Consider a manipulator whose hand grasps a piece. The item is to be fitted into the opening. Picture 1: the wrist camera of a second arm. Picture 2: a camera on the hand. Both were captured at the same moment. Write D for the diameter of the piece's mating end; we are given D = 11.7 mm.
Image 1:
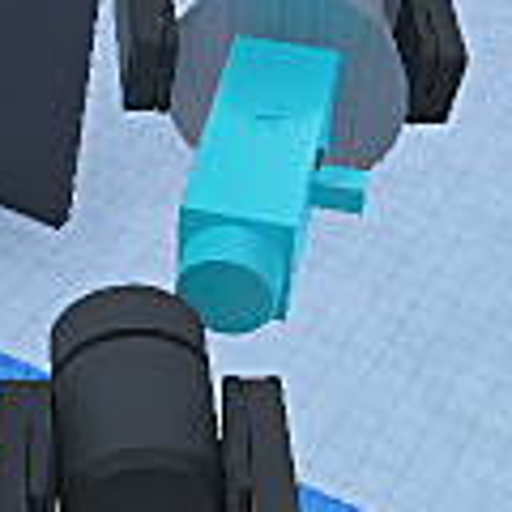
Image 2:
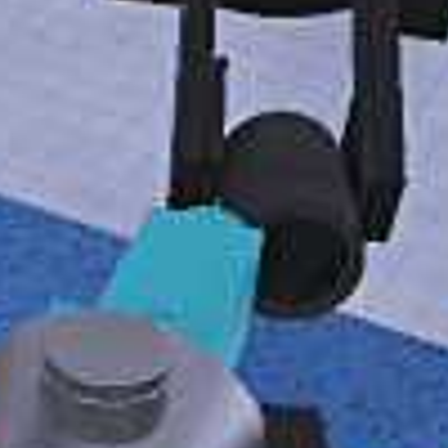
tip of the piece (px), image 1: (224, 298)
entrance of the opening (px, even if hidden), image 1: (127, 340)
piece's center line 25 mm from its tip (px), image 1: (263, 160)
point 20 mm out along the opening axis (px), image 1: (114, 219)
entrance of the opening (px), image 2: (296, 263)
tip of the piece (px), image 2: (211, 248)
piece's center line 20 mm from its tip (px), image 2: (167, 341)
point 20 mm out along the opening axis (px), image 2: (314, 361)
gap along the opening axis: 2.8 mm
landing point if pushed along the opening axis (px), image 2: (209, 235)
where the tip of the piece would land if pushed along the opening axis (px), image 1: (227, 316)
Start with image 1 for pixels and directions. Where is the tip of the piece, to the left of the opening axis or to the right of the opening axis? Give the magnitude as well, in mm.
11.3 mm right
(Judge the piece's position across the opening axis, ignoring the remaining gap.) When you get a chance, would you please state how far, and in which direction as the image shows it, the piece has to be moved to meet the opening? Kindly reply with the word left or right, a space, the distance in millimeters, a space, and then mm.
left 11.3 mm
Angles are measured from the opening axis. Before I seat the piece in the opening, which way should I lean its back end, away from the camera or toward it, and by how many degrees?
Toward the camera, by 3 degrees.
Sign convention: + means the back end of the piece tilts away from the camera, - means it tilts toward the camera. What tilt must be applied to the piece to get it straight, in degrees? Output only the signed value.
-3
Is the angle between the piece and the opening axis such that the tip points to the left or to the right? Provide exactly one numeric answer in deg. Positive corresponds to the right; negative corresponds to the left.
-17
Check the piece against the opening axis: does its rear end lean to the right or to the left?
right
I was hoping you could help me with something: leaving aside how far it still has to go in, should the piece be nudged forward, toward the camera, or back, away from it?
back
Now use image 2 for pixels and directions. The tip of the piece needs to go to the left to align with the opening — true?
no
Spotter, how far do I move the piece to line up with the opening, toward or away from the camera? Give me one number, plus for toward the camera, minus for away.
-5.9 mm
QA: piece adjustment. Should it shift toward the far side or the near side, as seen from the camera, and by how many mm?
Far side, 5.9 mm
